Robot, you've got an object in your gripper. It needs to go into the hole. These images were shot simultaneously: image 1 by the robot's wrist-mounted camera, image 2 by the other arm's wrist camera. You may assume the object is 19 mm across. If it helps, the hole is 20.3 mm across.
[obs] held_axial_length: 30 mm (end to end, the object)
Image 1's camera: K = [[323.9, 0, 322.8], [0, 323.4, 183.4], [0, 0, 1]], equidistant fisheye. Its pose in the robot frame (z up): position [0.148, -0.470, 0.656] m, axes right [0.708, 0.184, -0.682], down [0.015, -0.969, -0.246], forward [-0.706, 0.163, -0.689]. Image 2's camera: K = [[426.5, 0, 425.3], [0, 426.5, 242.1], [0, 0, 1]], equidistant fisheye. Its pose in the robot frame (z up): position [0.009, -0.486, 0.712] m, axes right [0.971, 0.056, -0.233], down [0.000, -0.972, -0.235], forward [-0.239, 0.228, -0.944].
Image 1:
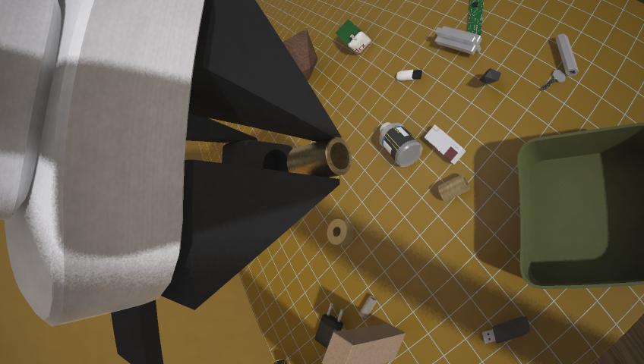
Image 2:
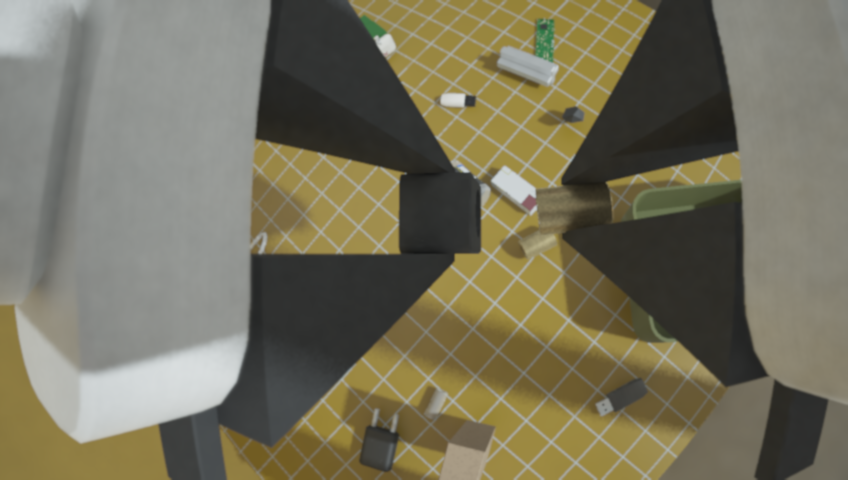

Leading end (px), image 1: (300, 164)
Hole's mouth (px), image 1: (276, 165)
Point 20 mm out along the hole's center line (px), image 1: (297, 164)
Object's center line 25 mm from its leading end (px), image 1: (333, 157)
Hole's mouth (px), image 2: (478, 213)
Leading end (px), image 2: (537, 212)
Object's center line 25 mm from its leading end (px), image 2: (597, 205)
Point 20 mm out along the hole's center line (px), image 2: (526, 213)
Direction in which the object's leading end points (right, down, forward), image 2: [-0.96, 0.11, 0.24]
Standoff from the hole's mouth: 25 mm
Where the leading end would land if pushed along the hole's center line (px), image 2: (477, 212)
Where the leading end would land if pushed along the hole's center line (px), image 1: (273, 165)

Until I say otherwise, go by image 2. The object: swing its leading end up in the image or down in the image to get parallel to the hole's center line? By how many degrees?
Up, 6.3°

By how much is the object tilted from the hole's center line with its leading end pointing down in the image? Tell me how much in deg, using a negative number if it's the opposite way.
6.3

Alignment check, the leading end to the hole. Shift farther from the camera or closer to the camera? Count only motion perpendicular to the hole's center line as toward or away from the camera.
Farther

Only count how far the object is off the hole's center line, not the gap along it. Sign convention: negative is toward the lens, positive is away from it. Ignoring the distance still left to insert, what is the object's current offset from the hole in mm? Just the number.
-2
